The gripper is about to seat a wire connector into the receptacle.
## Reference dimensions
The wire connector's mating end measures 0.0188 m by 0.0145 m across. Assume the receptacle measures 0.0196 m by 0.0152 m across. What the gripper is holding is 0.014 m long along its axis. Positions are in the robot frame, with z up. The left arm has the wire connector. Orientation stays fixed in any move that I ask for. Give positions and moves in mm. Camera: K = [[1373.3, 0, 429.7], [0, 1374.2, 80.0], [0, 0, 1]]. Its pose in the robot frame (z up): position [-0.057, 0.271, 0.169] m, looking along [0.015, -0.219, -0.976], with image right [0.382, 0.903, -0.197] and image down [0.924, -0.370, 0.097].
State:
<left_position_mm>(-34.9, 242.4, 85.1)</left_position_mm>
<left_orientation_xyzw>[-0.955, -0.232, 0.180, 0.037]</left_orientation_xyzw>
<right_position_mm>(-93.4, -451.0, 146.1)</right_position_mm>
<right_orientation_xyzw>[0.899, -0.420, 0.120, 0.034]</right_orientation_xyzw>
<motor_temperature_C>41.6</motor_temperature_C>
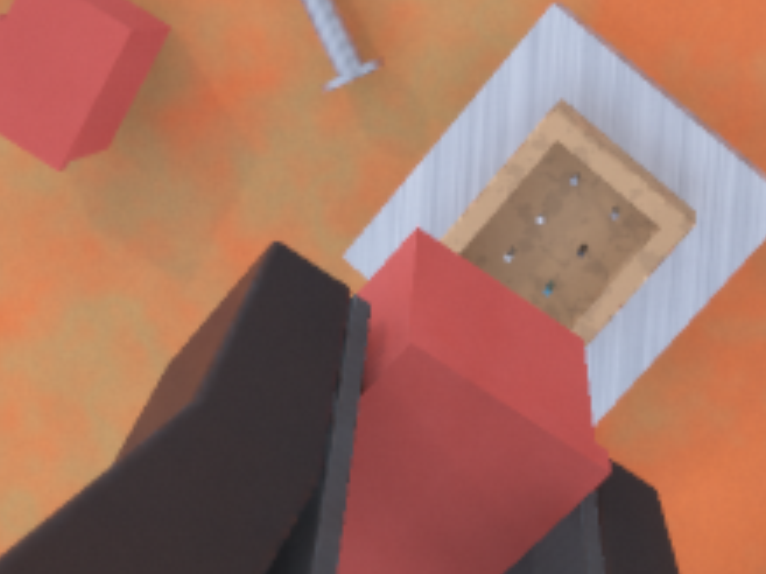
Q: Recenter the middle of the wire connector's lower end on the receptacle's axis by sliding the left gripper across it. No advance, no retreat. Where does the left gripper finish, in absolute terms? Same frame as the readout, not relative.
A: (-29.6, 243.2, 85.1)
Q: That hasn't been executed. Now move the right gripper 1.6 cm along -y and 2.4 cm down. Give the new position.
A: (-93.4, -467.0, 122.1)
